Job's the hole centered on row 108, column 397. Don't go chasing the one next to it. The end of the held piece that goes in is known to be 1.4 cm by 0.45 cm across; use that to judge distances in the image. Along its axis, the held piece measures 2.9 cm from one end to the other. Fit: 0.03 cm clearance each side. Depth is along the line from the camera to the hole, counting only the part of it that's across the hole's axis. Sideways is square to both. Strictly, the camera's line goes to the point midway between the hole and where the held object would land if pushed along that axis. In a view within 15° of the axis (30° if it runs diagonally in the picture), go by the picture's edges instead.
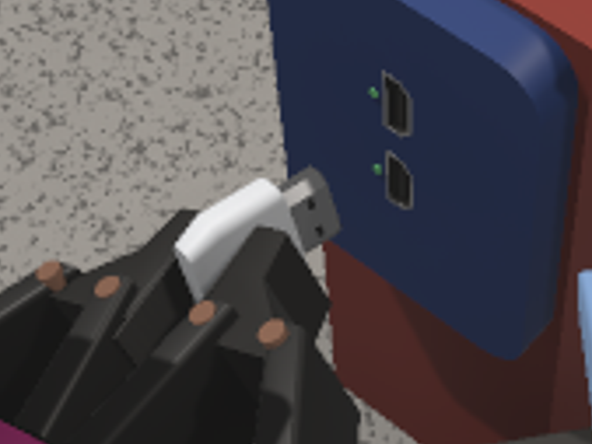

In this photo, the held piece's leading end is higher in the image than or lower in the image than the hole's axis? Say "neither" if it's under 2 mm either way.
Lower
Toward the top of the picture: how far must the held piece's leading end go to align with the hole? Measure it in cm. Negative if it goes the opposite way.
0.36
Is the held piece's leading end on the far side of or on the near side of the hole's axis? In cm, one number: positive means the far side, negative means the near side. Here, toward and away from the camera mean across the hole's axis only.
0.80
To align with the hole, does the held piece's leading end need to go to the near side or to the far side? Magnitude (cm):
Near side, 0.80 cm
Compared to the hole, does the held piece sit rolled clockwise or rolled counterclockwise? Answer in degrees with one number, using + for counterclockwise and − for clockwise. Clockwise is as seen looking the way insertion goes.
23
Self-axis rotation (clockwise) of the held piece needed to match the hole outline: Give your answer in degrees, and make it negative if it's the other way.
23
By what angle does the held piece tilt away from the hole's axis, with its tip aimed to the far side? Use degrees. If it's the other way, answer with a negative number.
-4
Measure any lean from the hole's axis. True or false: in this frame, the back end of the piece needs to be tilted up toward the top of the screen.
False
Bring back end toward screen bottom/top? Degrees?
Toward screen bottom, 12°
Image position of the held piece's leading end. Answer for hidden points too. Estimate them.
(328, 201)
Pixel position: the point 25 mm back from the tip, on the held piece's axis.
(210, 273)
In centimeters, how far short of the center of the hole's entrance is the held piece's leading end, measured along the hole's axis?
1.88 cm
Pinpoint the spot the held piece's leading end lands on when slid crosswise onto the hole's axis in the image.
(327, 174)
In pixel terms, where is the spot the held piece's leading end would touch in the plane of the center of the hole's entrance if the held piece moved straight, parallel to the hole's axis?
(396, 135)
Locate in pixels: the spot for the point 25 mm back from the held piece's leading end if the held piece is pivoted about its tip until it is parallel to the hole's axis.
(230, 294)
